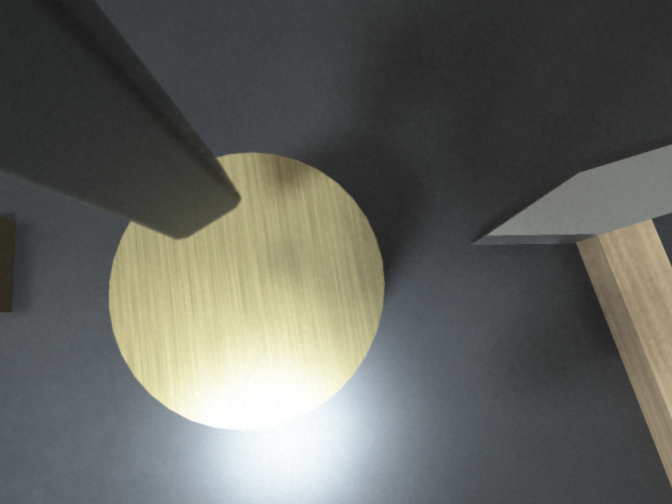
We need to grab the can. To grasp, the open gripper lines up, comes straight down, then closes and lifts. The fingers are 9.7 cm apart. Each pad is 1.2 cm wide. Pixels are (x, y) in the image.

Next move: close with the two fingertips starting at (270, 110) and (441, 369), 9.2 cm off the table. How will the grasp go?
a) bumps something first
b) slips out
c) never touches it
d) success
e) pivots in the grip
b
